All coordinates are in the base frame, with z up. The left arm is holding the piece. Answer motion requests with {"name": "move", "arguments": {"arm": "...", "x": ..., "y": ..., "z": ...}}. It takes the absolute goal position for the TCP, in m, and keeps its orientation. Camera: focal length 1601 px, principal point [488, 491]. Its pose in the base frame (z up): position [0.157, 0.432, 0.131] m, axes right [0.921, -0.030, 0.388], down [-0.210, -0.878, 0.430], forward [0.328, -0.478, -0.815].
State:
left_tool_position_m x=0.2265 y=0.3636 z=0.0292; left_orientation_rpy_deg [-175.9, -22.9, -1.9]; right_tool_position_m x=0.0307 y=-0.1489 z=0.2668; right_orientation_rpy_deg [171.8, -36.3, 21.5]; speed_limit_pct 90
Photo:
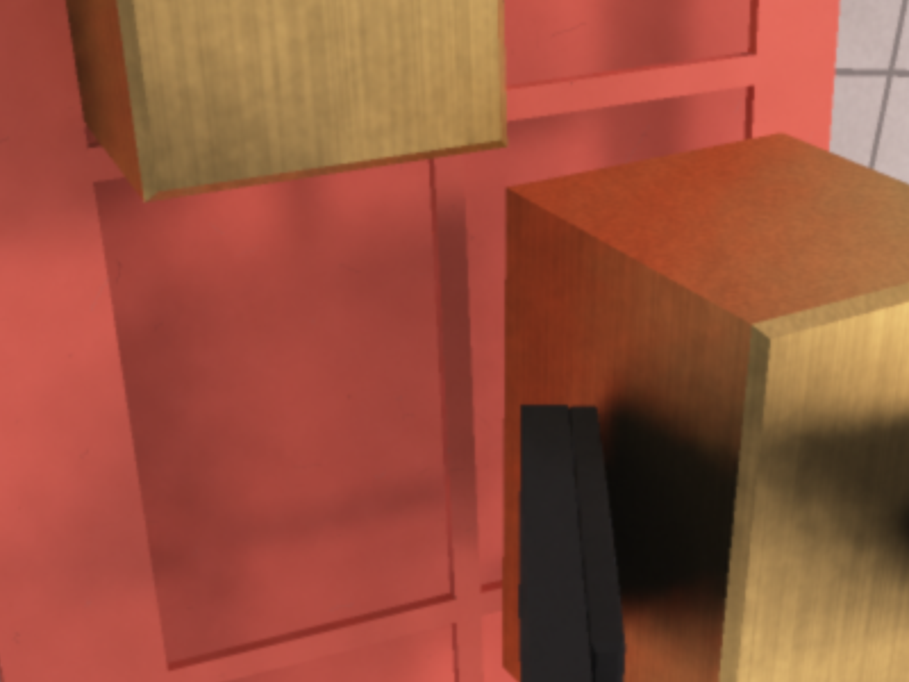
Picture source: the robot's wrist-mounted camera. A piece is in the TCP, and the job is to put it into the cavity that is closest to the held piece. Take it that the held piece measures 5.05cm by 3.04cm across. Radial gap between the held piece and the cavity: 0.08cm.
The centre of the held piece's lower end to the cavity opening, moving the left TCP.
{"name": "move", "arguments": {"arm": "left", "x": 0.2312, "y": 0.3633, "z": 0.0157}}
